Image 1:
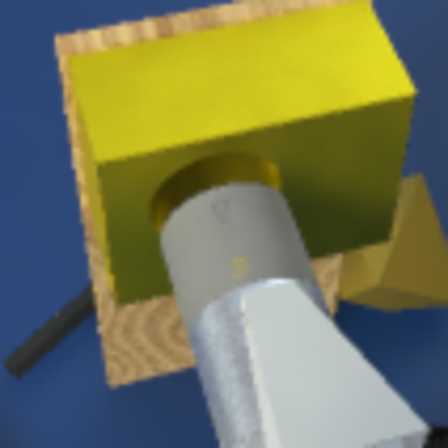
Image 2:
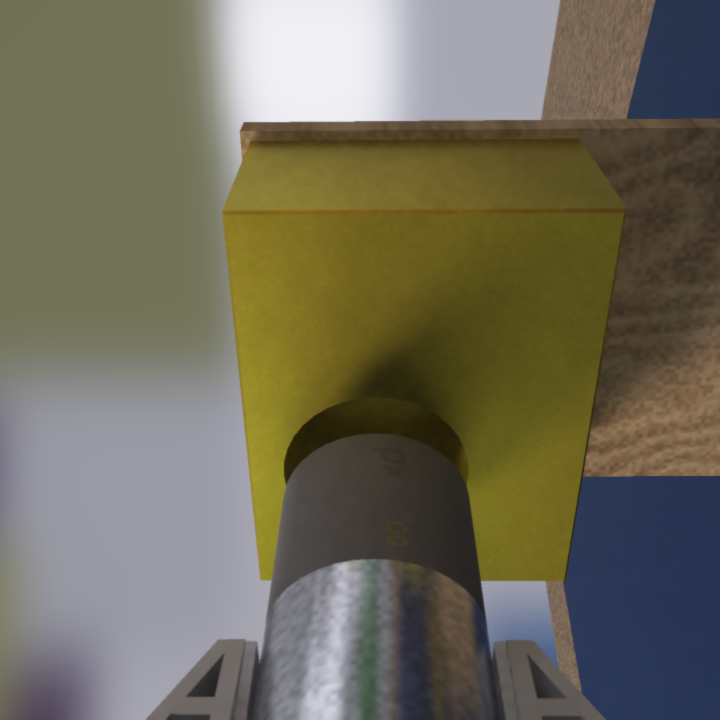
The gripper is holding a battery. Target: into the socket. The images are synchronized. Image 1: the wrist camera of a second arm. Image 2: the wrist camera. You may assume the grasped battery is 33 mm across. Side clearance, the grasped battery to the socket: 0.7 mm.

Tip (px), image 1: [224, 226]
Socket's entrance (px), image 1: [215, 198]
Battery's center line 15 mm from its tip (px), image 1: [241, 274]
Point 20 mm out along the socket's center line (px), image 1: [237, 261]
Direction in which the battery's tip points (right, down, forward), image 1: [-0.29, -0.71, 0.64]
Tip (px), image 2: [376, 506]
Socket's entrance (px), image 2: [376, 473]
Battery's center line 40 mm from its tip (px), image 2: [375, 704]
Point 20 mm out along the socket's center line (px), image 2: [376, 550]
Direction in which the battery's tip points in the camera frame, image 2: [0.02, -0.53, 0.85]
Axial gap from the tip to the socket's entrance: 8.9 mm
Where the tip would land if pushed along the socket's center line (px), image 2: [376, 474]
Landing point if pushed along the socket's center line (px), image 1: [215, 198]
